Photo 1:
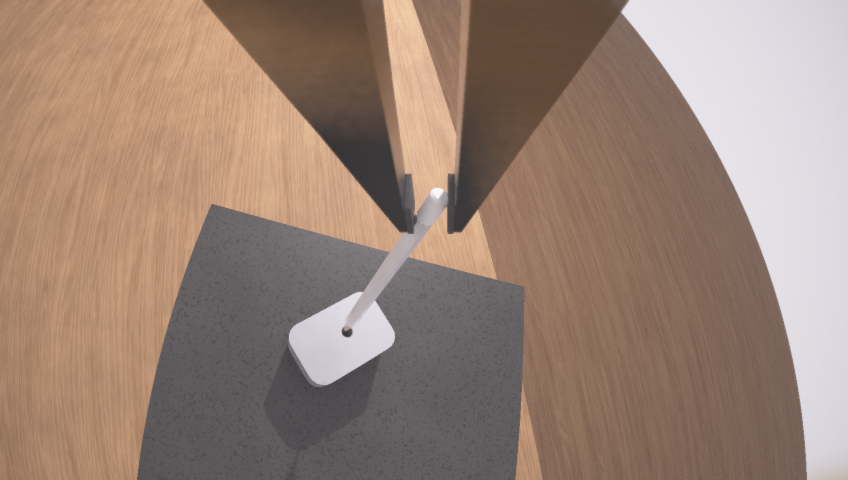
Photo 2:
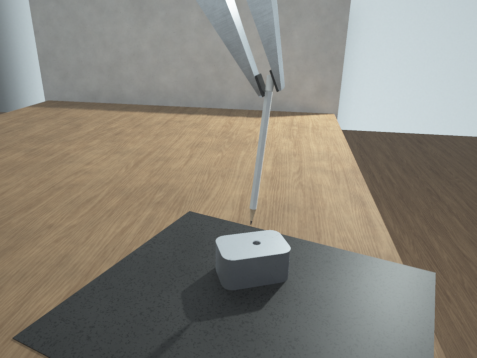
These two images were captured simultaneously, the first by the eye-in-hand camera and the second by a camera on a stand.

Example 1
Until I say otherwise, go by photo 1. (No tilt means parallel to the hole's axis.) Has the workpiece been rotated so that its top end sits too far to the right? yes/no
yes
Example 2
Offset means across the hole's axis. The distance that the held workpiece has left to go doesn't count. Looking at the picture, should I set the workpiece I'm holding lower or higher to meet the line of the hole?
higher
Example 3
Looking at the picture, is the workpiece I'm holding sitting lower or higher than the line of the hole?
lower
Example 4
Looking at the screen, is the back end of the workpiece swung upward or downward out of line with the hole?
upward
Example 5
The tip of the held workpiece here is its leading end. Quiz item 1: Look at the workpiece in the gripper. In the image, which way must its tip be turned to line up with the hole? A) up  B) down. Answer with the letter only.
A
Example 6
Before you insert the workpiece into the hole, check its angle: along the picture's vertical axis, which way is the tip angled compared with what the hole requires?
Down
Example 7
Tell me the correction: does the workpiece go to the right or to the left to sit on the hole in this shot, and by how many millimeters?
To the right, 5.5 millimeters
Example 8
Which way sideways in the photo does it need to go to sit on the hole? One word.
right
